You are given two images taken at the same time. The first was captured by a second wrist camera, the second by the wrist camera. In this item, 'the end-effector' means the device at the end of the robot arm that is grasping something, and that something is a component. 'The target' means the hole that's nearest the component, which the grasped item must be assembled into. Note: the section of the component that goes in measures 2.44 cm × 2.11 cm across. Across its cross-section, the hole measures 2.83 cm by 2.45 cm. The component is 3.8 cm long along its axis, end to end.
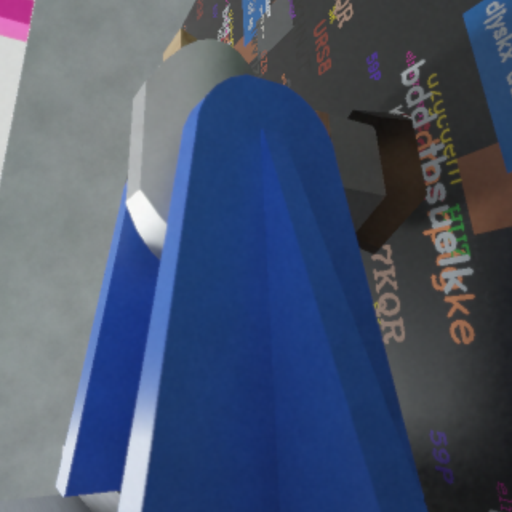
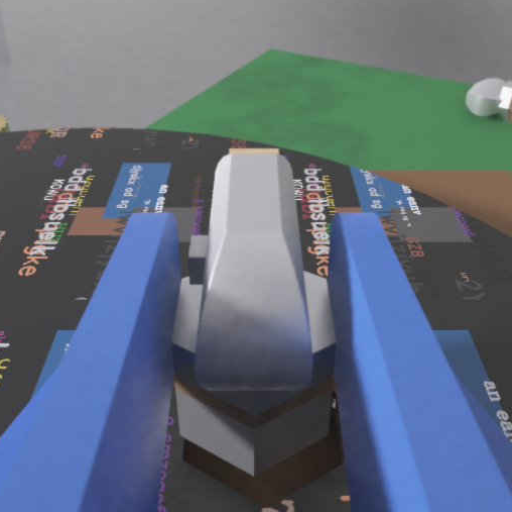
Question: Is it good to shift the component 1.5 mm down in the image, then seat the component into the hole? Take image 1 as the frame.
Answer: No. That move goes the wrong way. Shift the component 1.5 mm up in the image. Then slide it straight in.
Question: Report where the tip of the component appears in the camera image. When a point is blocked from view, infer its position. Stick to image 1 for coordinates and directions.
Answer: [338, 181]
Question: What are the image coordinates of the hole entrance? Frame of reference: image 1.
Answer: [362, 177]
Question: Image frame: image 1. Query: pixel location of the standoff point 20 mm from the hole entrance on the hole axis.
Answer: [271, 158]
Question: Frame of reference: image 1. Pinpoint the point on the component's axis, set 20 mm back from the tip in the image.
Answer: [243, 162]
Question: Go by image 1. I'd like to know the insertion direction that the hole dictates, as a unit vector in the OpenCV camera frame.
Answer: [0.91, 0.18, 0.39]
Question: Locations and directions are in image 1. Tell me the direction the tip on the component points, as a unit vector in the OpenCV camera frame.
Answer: [0.91, 0.18, 0.39]
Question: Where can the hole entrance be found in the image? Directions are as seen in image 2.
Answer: [265, 417]
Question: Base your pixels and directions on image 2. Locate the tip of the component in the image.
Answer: [253, 403]
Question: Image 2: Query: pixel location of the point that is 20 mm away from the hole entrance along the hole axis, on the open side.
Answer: [266, 322]
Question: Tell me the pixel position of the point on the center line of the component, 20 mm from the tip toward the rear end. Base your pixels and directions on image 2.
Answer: [253, 303]
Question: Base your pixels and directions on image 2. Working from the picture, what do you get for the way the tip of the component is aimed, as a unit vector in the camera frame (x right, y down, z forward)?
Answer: [0.00, 0.88, 0.47]
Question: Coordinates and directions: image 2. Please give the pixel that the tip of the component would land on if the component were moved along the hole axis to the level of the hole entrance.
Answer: [253, 422]
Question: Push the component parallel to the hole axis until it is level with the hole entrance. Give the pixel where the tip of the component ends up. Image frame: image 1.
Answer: [356, 184]
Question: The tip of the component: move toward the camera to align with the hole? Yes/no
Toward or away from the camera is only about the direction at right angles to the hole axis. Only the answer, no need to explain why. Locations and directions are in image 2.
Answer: no
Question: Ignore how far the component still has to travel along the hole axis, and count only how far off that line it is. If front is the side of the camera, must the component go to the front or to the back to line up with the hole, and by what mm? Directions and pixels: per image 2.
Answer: To the back, 0.9 mm.
